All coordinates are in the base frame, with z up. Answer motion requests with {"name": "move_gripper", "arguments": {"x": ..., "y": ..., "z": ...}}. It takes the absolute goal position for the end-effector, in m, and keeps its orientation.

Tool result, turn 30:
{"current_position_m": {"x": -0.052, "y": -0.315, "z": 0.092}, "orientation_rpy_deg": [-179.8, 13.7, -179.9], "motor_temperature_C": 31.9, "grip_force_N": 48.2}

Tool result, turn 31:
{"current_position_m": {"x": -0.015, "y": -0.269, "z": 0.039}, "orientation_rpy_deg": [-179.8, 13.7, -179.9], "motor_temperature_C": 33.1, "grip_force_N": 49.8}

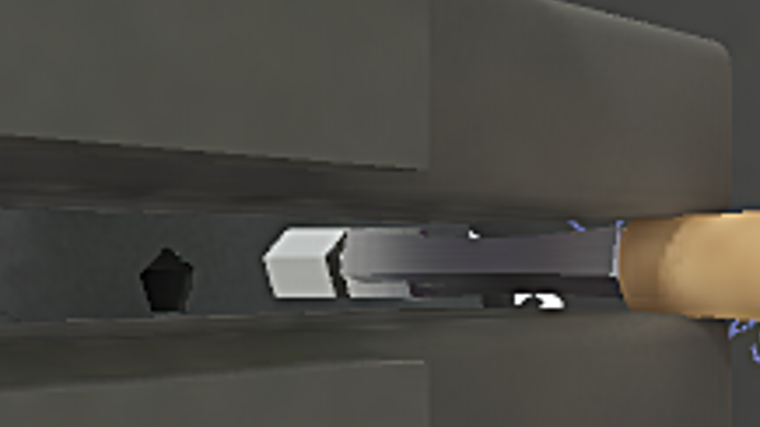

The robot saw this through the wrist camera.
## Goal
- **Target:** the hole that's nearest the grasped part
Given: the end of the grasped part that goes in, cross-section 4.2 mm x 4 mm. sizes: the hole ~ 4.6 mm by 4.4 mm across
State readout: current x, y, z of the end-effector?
{"x": -0.015, "y": -0.269, "z": 0.039}
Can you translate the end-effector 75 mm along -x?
{"name": "move_gripper", "arguments": {"x": -0.090, "y": -0.269, "z": 0.039}}
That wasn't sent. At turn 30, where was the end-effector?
{"x": -0.052, "y": -0.315, "z": 0.092}
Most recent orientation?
[-179.8, 13.7, -179.9]
